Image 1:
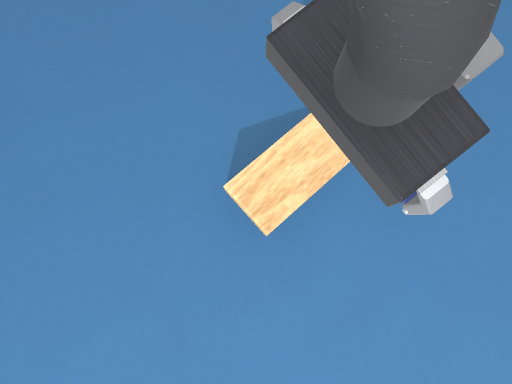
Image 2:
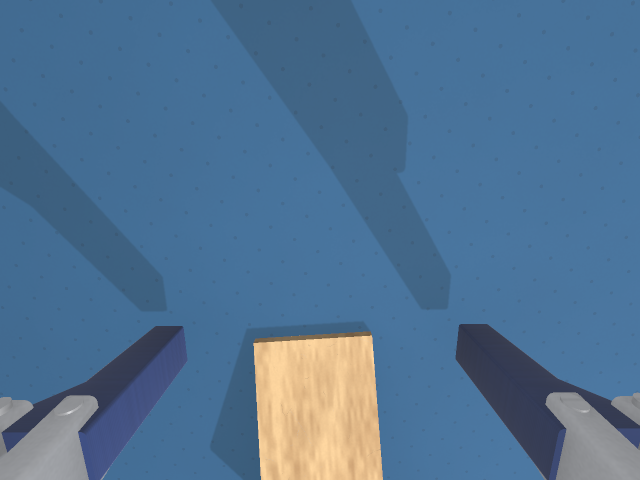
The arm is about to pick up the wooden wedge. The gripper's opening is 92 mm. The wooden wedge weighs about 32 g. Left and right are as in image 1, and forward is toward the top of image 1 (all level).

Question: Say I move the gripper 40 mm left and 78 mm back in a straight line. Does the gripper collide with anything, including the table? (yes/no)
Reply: yes
